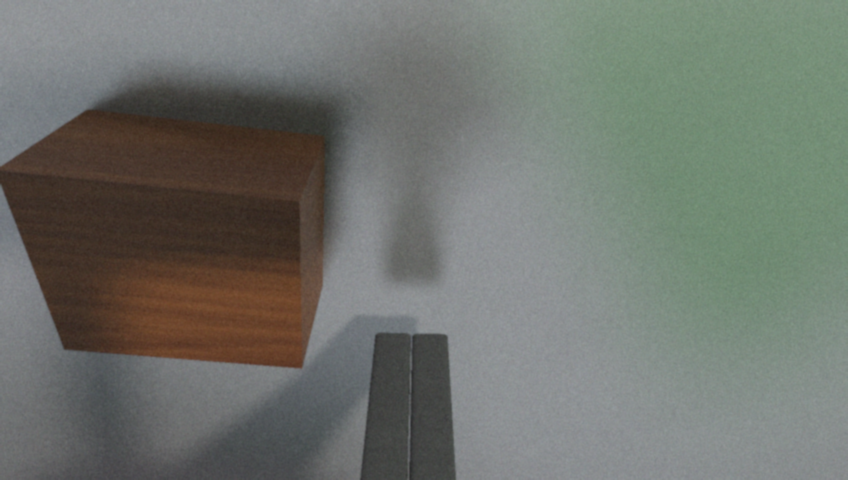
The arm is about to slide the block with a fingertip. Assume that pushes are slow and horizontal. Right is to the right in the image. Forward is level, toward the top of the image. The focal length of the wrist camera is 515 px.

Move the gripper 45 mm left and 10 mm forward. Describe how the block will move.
It slides, and turns clockwise by about 40° (seen from above).

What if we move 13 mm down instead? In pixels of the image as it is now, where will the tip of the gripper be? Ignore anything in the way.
[413, 310]

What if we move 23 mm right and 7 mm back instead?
[516, 370]
